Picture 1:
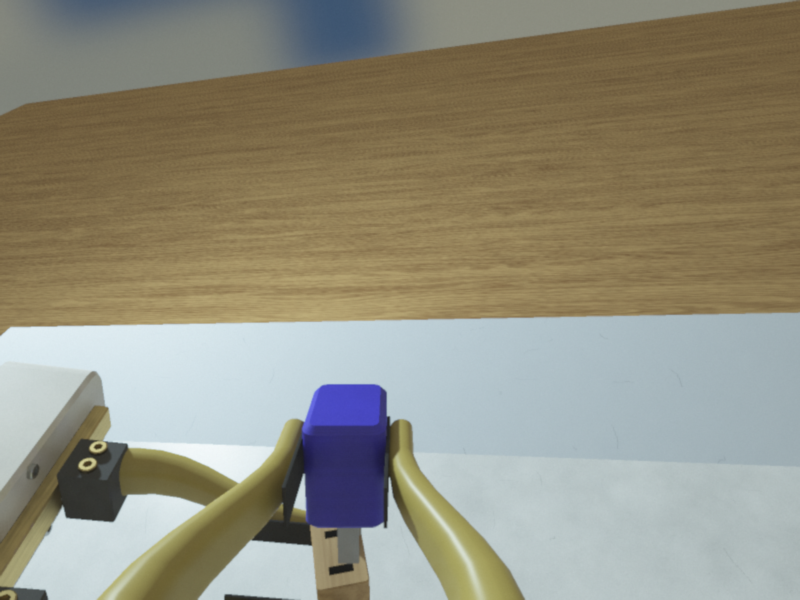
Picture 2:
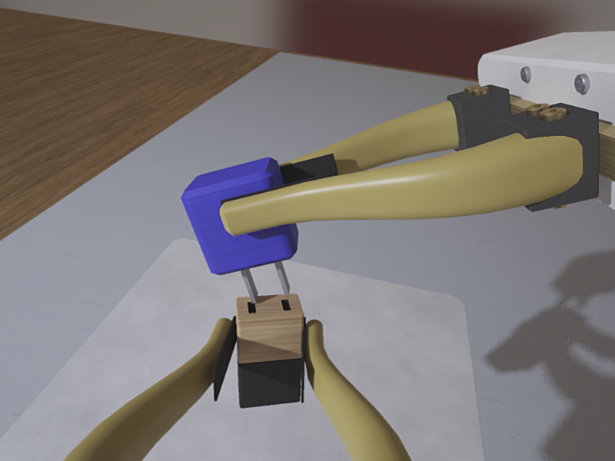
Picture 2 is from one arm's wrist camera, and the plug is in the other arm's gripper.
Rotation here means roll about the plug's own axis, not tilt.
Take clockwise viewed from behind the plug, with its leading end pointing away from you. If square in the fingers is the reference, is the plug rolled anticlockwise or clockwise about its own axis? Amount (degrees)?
1° anticlockwise
